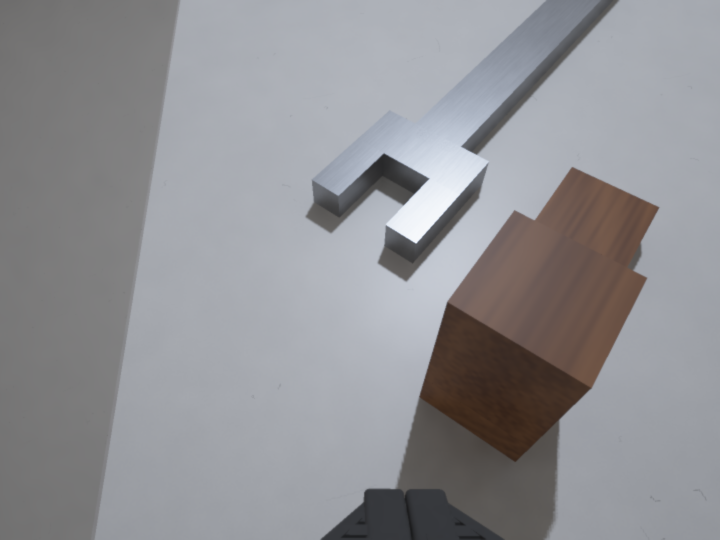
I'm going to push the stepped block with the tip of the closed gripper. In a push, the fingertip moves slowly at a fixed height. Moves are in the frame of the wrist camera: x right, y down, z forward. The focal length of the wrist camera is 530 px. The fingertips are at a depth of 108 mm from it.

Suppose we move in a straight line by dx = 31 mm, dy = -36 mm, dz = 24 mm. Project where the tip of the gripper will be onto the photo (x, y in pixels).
(520, 334)

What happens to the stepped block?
It slides along with almost no turn.
